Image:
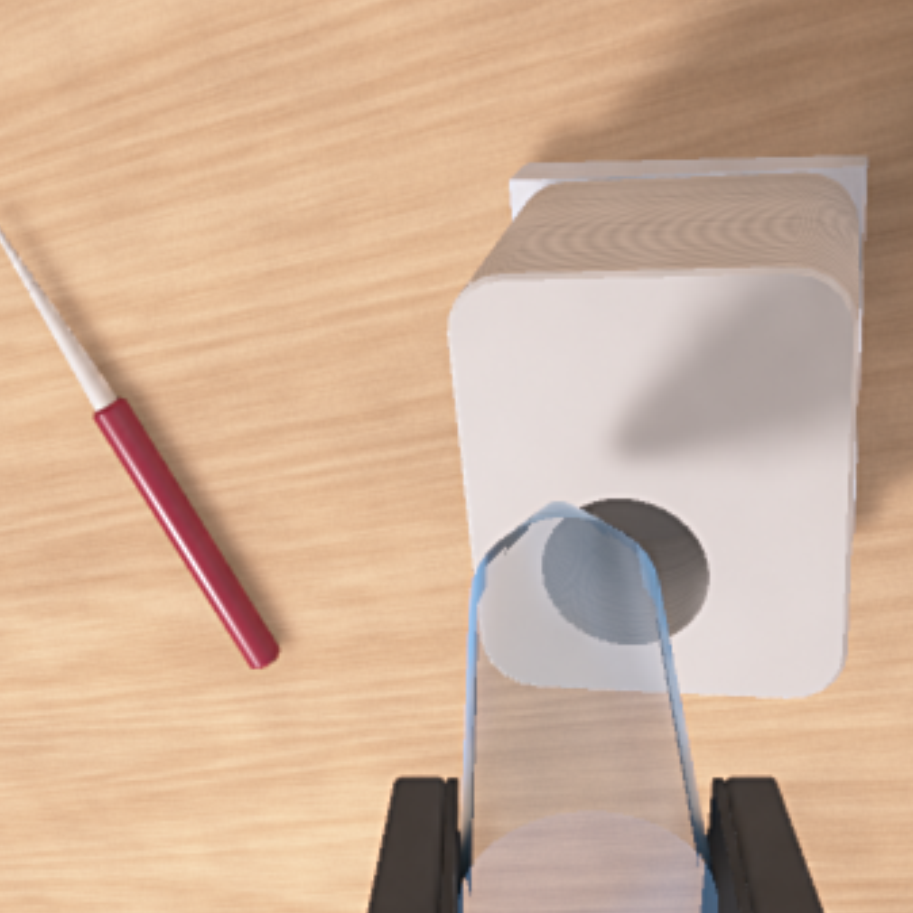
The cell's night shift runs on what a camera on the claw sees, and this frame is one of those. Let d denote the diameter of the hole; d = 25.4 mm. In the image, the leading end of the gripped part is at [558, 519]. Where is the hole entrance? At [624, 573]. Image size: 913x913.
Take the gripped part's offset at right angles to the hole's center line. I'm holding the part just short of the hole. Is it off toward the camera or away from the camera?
It's off toward the camera.

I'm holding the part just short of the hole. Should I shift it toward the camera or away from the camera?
I should shift it away from the camera.

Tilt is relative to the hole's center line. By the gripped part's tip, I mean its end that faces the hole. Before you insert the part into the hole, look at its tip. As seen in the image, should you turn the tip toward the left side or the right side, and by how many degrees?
The right side, 12 degrees

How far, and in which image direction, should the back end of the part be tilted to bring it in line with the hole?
12° to the left

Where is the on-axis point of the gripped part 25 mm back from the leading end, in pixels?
[565, 614]

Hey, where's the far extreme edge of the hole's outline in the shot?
[601, 640]

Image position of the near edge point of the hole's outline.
[649, 503]

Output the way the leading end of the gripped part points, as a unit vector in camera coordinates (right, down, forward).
[0.02, -0.51, 0.86]

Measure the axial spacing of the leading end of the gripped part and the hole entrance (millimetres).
11

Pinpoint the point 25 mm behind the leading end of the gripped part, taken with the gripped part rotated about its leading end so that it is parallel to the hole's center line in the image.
[523, 611]

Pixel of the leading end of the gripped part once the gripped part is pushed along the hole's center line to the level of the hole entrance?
[572, 484]
